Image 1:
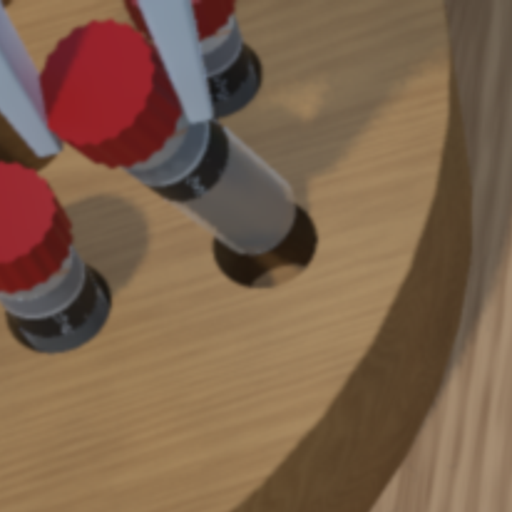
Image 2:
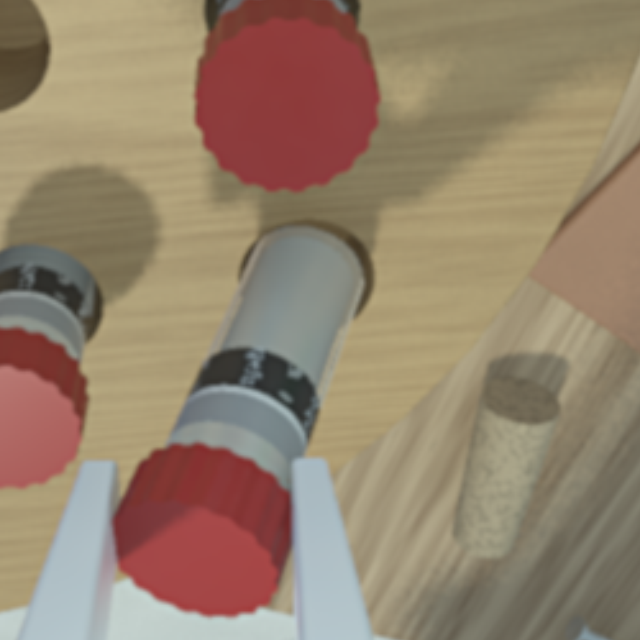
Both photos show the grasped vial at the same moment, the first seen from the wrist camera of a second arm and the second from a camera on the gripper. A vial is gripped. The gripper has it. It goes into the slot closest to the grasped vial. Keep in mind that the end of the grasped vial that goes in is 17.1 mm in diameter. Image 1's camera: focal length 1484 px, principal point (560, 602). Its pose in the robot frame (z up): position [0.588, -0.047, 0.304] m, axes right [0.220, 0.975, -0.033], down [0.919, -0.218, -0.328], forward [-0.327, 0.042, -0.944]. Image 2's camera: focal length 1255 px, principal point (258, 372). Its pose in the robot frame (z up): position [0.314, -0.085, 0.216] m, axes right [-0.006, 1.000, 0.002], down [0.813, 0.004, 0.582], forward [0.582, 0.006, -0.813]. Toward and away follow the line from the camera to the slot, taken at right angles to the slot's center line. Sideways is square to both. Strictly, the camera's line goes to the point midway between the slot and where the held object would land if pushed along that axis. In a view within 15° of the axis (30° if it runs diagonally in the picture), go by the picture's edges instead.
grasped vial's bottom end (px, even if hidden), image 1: (257, 214)
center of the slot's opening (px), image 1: (265, 242)
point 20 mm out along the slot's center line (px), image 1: (241, 182)
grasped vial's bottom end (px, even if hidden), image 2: (308, 268)
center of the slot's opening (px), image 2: (306, 279)
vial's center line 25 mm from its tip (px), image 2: (263, 381)
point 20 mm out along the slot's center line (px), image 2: (311, 354)
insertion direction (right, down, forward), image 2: [0.00, -0.58, 0.81]
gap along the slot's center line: 4 mm
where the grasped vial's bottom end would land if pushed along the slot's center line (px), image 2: (307, 256)
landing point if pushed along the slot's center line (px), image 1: (261, 225)
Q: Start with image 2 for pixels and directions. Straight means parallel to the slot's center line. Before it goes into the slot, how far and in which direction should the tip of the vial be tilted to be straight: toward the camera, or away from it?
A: 7° away from the camera
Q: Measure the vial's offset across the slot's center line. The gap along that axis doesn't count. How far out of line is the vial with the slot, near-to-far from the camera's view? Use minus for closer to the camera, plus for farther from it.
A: -4 mm
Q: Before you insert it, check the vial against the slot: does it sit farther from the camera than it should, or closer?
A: Closer
